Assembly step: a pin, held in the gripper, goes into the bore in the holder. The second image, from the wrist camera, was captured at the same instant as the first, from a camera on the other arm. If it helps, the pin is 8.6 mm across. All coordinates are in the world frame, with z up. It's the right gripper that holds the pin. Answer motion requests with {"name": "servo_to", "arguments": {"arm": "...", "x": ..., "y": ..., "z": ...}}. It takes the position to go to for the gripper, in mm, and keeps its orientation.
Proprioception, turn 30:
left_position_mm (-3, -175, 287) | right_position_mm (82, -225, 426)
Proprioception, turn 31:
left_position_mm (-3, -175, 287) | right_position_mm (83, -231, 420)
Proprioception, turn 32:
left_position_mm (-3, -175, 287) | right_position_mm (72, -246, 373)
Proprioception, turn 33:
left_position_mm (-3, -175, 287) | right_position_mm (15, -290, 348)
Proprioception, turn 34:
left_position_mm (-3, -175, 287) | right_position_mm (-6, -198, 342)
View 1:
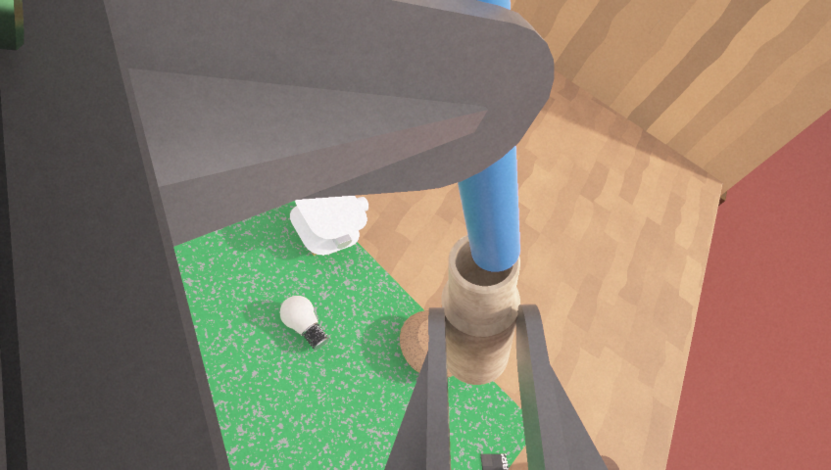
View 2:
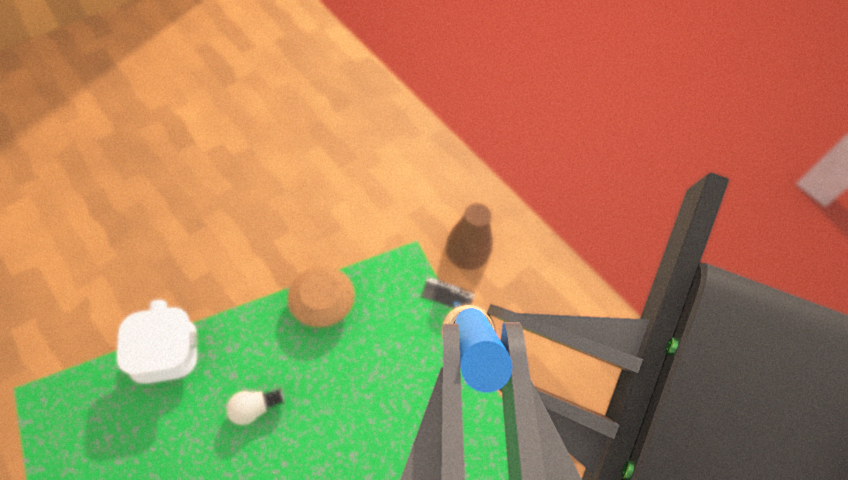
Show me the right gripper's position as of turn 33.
(15, -290, 348)

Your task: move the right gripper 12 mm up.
{"name": "servo_to", "arguments": {"arm": "right", "x": -6, "y": -198, "z": 354}}
